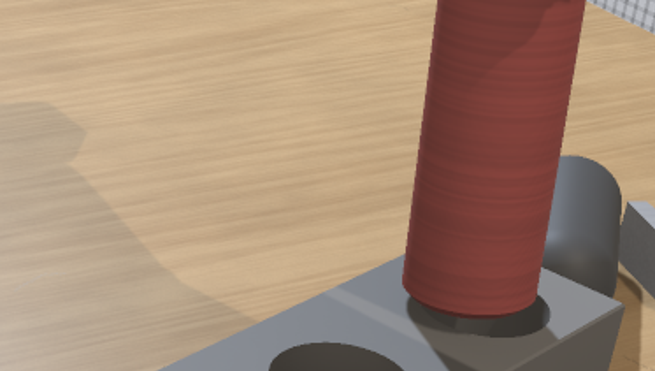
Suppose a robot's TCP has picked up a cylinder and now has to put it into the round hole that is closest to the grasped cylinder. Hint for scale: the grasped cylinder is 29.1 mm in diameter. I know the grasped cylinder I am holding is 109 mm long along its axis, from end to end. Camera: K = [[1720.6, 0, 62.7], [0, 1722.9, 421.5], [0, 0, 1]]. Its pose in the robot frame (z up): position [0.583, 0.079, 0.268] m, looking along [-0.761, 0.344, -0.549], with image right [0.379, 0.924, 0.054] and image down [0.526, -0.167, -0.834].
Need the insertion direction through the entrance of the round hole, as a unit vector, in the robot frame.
[0.00, 0.00, -1.00]
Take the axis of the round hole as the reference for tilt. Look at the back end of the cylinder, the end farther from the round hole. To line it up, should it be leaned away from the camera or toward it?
Toward it
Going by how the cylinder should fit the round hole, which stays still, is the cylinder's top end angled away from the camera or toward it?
The top end is angled 4.2 degrees away from the camera.
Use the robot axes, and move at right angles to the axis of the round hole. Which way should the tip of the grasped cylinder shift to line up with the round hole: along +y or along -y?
+y
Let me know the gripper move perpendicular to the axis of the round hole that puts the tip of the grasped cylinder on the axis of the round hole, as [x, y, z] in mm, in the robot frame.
[0.2, 4.8, 0.0]
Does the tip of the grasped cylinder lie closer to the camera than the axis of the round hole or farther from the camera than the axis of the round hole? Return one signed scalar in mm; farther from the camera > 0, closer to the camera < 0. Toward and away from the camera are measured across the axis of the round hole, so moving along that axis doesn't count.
-2.8
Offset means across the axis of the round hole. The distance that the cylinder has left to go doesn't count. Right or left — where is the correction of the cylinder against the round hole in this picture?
Right
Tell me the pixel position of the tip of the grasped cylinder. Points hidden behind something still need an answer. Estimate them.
(467, 295)
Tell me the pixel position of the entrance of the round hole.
(483, 304)
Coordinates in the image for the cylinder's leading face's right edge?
(525, 303)
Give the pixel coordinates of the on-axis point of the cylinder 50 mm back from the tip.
(500, 73)
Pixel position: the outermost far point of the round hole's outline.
(489, 274)
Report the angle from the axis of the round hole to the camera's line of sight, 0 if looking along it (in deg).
62.3 degrees
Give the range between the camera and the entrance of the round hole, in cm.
39.4 cm
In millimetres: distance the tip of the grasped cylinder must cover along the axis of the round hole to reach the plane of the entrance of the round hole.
2.9 mm
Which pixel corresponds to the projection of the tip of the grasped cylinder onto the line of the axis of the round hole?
(486, 292)
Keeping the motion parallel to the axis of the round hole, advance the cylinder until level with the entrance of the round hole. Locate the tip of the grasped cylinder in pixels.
(465, 306)
